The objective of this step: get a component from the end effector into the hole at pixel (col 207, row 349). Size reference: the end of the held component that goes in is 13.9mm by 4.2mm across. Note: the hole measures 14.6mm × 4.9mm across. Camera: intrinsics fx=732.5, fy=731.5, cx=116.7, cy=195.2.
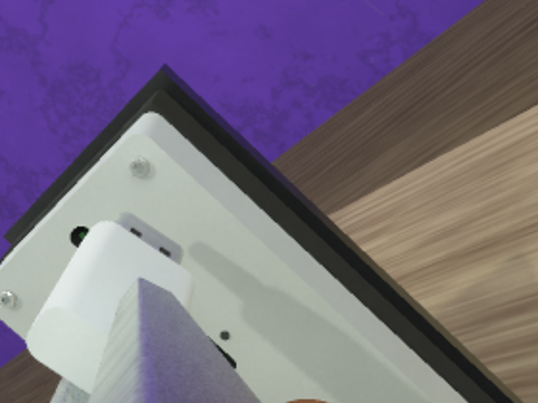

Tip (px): [149, 237]
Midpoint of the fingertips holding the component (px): [117, 330]
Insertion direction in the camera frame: [0.20, -0.36, 0.91]
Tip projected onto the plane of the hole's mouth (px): [157, 215]
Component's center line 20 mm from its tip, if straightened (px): [130, 289]

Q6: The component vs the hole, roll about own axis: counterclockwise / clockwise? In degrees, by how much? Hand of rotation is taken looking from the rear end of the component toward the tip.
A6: 9° counterclockwise

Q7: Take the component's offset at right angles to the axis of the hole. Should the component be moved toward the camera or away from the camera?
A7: away from the camera

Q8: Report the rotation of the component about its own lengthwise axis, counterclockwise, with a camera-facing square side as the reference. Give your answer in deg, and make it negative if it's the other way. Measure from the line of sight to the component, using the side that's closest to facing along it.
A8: -13

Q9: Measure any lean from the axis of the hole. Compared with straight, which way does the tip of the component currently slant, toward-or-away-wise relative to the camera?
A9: Toward the camera

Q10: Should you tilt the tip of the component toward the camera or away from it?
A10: away
